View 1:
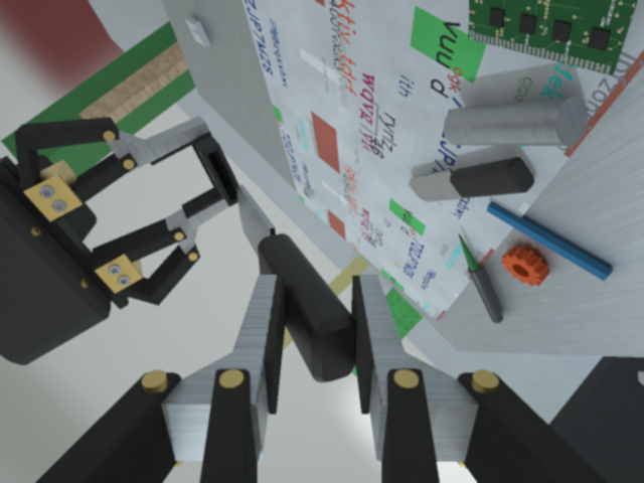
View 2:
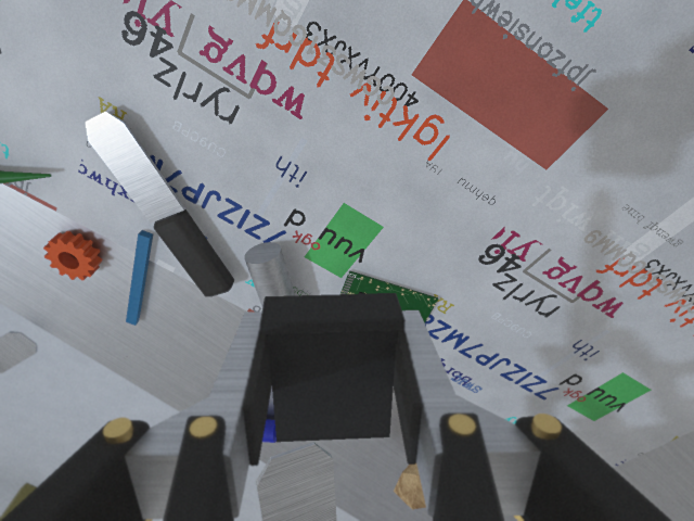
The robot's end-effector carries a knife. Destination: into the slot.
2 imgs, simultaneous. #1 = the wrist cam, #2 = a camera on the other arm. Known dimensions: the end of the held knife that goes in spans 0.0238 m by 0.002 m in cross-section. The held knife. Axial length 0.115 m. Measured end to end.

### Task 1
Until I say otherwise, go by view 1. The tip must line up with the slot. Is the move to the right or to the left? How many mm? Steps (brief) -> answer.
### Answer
Tip at (239, 203), slot at (224, 176)
Gap along the axis ≈ 9.2 mm
Pushed straight in, it lands at (234, 196)
Its miss has a component of 8.5 px to the right
Scale that way ≈ 2.01 px/mm
Offset = 8.5 / 2.01 = 4.2 mm
Answer: left, 4.2 mm
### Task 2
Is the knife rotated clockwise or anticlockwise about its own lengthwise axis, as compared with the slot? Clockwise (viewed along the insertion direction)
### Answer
clockwise
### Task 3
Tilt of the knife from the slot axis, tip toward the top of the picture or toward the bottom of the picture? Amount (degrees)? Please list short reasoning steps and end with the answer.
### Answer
Tip at (239, 203)
50 mm back along its center line: (267, 246)
If it were straight, that would be at (271, 249)
The difference has a component of 3.4 px toward the top of the picture
At about 2.28 px/mm, that's 3.4 / 2.28 = 1.5 mm
Its tail end leans asin(1.5 / 50) = 2° that way, so its tip points toward the bottom of the picture
Answer: down, 2 degrees
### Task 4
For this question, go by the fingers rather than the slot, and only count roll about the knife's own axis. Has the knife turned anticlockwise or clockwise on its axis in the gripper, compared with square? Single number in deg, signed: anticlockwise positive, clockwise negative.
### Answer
1
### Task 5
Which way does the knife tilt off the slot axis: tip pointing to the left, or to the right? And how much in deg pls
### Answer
right, 2 degrees
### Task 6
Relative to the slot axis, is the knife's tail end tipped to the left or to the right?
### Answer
left
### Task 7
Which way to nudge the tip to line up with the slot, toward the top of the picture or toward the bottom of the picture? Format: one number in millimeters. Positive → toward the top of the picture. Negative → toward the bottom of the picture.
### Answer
10.9
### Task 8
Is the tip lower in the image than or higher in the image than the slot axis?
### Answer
lower
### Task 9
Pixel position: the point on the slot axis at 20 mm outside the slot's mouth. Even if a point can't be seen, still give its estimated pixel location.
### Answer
(234, 190)
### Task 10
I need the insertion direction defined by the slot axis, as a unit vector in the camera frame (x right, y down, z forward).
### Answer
[-0.39, -0.42, 0.82]
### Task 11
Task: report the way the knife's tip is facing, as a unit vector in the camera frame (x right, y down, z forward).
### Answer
[-0.36, -0.40, 0.85]
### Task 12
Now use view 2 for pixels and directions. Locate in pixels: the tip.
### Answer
(292, 450)
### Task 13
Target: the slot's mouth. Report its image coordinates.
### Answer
(332, 426)
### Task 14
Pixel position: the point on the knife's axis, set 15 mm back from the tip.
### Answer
(296, 486)
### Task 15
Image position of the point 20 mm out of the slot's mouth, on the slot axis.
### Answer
(333, 474)
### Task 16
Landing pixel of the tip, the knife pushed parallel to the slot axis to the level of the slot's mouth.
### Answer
(291, 427)
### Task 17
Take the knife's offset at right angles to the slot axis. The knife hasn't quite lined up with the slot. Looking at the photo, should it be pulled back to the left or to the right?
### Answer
It should be pulled back to the right.
